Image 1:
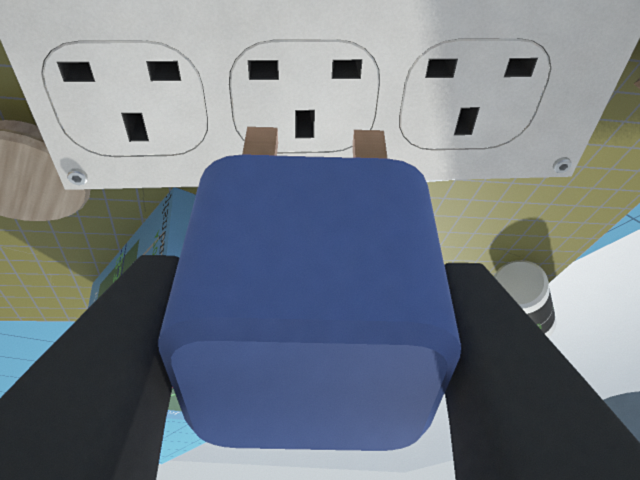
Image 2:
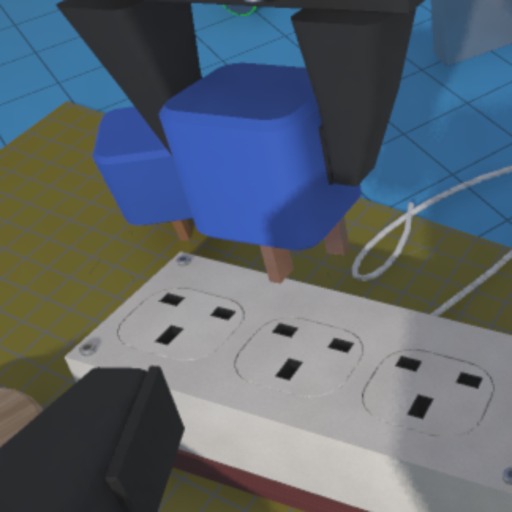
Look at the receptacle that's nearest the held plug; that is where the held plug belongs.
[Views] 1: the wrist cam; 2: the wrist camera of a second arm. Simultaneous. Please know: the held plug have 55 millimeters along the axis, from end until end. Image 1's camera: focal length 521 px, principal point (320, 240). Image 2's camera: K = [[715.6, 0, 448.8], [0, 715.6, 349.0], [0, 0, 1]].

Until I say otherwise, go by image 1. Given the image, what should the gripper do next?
Tilt the held plug's back end 5° right, pivoting on its tip. Move the held plug 0.6 mm left and 4.6 mm away from the camera. Then slide it straight in.
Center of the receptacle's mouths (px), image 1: (305, 101)
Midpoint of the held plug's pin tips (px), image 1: (314, 170)
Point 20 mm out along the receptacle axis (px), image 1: (309, 144)
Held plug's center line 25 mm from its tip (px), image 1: (312, 253)
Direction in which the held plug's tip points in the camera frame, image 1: [0.01, -0.73, 0.69]
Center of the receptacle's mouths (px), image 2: (299, 354)
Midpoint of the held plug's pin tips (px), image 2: (293, 263)
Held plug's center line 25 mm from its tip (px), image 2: (277, 192)
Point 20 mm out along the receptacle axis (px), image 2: (292, 310)
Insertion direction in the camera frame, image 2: [-0.02, 0.73, 0.68]
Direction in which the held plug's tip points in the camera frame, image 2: [0.05, 0.75, 0.66]
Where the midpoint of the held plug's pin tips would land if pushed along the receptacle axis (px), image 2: (306, 346)
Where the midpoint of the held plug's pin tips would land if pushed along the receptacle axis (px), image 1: (305, 86)

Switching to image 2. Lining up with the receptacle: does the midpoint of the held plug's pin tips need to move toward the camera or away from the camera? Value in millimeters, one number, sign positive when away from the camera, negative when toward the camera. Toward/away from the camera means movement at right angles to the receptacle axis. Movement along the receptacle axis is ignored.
-3.8

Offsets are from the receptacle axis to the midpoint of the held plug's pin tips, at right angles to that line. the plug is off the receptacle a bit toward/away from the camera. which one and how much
away, 3.8 mm

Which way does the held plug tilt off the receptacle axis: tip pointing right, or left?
Right

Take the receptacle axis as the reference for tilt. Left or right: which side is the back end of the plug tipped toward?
Left
